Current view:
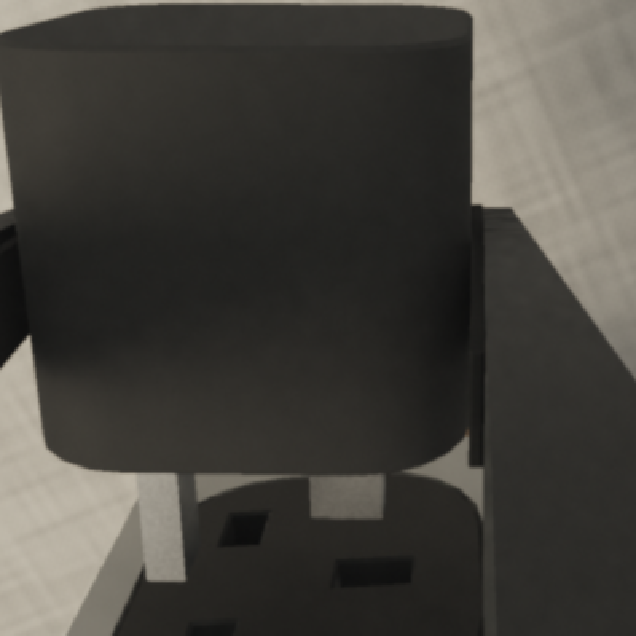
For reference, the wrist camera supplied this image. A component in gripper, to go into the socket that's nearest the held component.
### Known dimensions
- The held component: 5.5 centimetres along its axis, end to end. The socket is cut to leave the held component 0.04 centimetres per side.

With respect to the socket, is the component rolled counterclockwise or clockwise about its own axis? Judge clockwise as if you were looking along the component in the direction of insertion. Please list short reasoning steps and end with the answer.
Across its tip, its midline runs from (183, 510) to (383, 512)
Matched to the socket, that would run from (182, 511) to (383, 511)
So it's rolled about 2° clockwise
So: clockwise

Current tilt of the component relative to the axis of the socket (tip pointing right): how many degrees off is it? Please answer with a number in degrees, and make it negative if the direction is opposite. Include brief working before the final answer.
Tip at (283, 511)
50 mm back along its center line: (260, 73)
If it were straight, that would be at (224, 74)
The difference has a component of 35.7 px right
At about 10.15 px/mm, that's 35.7 / 10.15 = 3.5 mm
Its back end leans asin(3.5 / 50) = 4° that way, so its tip points left
So: -4

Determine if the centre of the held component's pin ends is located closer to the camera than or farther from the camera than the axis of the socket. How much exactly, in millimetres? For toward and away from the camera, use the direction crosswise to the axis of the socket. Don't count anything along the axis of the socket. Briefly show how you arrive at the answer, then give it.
Tip at (283, 511), socket at (309, 575)
Gap along the axis ≈ 8.2 mm
Pushed straight in, it lands at (291, 572)
Its miss has a component of 6.2 px farther from the camera
Scale that way ≈ 4.94 px/mm
Offset = 6.2 / 4.94 = 1.3 mm
So: farther, 1.3 mm

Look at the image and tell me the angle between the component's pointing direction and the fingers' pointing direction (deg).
90°

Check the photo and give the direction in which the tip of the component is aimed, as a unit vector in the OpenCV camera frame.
[0.00, 0.95, 0.31]

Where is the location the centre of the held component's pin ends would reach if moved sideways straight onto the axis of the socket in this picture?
(301, 514)

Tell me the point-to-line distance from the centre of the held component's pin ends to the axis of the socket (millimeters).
2.3 mm
